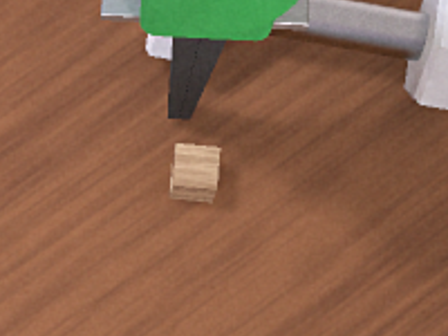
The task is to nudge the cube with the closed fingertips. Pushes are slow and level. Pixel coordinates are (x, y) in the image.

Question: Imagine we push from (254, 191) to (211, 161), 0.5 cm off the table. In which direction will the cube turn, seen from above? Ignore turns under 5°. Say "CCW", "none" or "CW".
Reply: CCW
